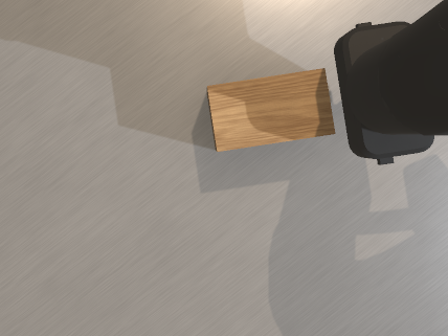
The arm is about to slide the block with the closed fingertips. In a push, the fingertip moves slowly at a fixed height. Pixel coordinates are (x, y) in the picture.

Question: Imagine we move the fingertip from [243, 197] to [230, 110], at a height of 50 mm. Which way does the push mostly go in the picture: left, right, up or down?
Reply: up

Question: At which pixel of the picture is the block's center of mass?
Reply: [266, 111]

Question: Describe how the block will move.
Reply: It slides, and turns clockwise by about 35° (seen from above).
